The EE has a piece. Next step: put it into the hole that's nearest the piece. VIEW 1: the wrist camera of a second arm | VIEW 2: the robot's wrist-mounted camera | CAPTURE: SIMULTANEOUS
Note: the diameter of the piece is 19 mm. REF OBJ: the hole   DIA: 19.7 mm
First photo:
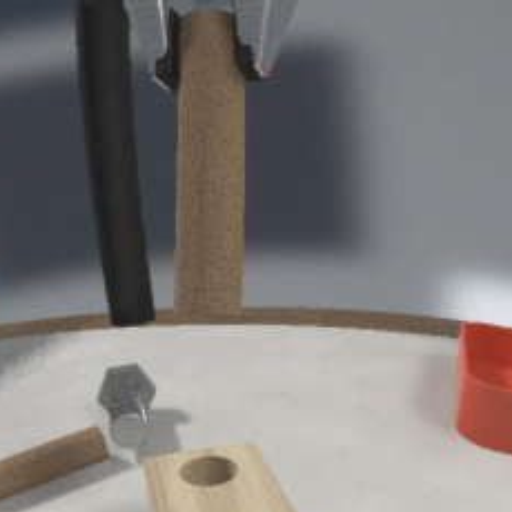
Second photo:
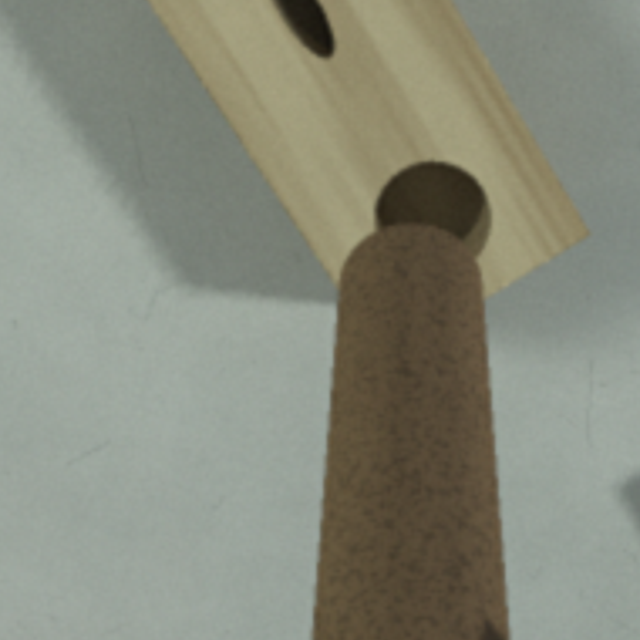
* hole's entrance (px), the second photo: (432, 220)
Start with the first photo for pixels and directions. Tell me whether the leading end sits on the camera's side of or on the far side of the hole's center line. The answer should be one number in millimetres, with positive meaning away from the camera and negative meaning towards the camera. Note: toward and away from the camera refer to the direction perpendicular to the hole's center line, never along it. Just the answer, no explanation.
-2.2
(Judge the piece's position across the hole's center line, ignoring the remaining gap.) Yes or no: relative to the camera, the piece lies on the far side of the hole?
No
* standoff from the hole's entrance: 52.1 mm
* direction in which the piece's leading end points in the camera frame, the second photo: [0.00, -0.59, 0.81]
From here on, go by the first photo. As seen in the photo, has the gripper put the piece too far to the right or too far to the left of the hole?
It has put it too far to the right.
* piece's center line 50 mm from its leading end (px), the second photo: (410, 529)
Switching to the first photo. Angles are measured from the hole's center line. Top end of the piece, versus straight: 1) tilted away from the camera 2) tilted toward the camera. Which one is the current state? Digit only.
1
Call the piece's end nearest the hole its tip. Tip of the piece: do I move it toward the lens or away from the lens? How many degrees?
Away from the lens, 16°
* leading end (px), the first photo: (207, 315)
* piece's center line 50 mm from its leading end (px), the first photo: (211, 153)
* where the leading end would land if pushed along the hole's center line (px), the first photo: (220, 472)
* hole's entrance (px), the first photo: (208, 470)
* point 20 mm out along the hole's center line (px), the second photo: (436, 243)
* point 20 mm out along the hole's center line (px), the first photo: (203, 415)
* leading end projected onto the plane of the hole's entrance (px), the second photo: (405, 217)
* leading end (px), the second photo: (410, 287)
